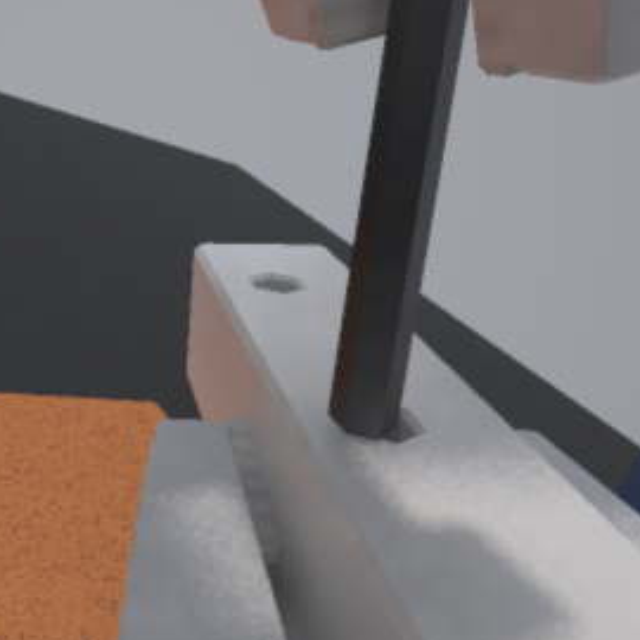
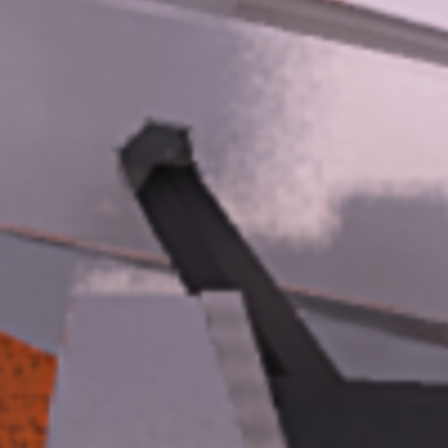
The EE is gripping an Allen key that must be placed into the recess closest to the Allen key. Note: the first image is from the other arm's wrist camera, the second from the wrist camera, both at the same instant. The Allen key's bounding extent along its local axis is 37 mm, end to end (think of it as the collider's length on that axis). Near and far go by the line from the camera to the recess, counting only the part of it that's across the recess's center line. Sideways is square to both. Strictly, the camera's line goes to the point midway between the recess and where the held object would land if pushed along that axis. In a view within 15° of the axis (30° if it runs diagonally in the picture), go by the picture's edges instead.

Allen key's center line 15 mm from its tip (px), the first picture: [394, 217]
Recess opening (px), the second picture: [160, 163]
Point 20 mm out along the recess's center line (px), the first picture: [409, 144]
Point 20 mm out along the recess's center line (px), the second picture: [225, 292]
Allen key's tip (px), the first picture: [361, 424]
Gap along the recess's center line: 0.3 mm
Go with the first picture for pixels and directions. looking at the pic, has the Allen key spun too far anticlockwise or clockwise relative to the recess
anticlockwise
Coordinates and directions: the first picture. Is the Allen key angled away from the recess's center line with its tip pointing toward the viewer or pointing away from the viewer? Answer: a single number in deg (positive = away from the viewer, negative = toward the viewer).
-1
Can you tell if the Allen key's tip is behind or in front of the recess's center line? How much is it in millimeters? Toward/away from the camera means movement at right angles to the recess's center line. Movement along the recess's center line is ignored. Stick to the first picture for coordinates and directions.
1.7 mm in front
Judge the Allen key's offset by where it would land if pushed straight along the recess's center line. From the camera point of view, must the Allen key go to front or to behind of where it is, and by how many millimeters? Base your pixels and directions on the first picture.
To behind, 1.7 mm
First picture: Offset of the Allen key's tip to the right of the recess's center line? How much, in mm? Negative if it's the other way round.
-1.2
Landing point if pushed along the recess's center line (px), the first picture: [360, 428]
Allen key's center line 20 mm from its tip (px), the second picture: [243, 311]
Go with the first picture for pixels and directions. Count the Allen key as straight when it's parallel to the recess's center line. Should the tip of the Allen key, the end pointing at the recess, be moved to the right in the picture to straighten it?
Yes
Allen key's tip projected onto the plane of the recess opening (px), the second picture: [169, 193]
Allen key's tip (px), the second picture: [170, 195]
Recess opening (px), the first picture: [380, 420]
